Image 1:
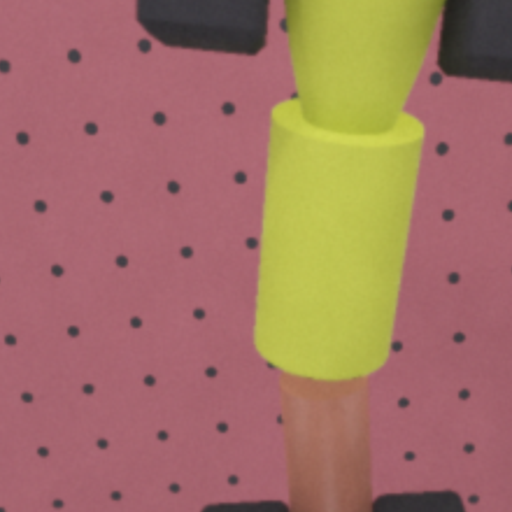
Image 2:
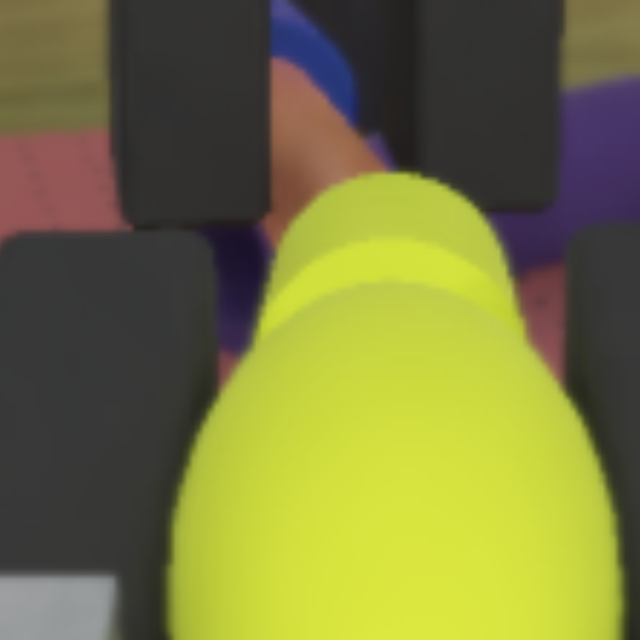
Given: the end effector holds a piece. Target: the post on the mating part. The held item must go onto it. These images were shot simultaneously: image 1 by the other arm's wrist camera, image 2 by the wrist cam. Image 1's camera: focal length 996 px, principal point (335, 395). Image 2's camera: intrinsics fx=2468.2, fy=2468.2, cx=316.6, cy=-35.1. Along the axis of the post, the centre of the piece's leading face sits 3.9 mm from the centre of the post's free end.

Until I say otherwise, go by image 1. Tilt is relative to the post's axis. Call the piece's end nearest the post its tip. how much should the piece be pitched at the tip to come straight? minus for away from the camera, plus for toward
+3°

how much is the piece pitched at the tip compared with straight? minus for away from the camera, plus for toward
-3°

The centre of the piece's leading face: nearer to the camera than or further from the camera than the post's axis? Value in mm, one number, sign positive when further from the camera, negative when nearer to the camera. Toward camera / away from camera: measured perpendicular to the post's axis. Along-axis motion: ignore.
-0.2

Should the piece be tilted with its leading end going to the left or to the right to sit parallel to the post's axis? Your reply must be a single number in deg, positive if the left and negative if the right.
-9

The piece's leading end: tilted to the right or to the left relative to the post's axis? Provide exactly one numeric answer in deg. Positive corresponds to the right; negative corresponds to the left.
-9
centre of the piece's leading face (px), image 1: (321, 346)
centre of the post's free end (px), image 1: (323, 377)
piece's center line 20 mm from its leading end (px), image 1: (343, 161)
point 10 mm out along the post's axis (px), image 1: (318, 291)
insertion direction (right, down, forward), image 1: [0.04, 0.87, 0.50]
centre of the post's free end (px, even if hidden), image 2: (379, 279)
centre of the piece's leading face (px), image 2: (389, 290)
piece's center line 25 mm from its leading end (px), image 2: (391, 384)
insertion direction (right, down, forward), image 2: [-0.13, -0.10, 0.99]
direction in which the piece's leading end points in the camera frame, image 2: [0.03, -0.05, 1.00]
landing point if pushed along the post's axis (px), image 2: (379, 275)
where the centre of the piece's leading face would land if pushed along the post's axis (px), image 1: (323, 378)

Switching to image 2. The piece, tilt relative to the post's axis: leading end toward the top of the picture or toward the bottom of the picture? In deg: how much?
3 degrees down

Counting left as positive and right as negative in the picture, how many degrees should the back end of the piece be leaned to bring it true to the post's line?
-9°
